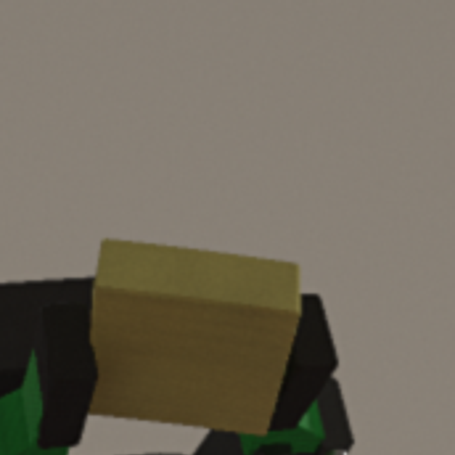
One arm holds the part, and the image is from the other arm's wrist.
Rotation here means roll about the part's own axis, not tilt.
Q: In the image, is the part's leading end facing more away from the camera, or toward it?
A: toward
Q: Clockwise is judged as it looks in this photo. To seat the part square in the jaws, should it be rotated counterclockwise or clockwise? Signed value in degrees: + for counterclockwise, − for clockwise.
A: +16
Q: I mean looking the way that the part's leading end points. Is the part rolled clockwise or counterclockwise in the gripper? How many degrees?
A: 16° counterclockwise
